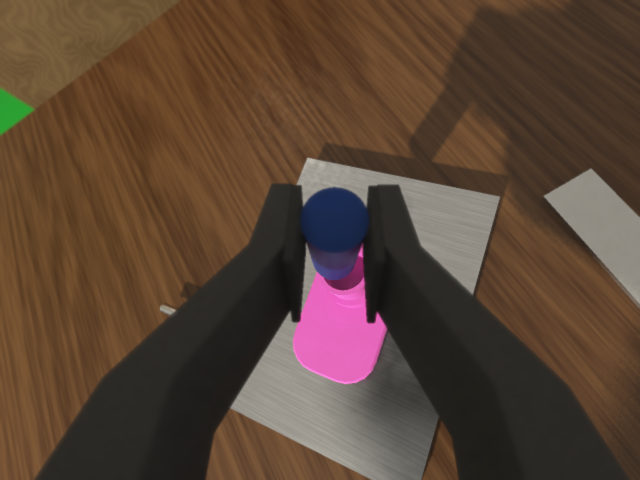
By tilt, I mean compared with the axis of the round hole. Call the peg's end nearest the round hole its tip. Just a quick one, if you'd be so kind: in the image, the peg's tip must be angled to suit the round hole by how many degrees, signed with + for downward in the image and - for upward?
+5°
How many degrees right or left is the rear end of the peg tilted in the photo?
15° right.
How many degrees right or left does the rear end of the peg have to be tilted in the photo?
15° left.
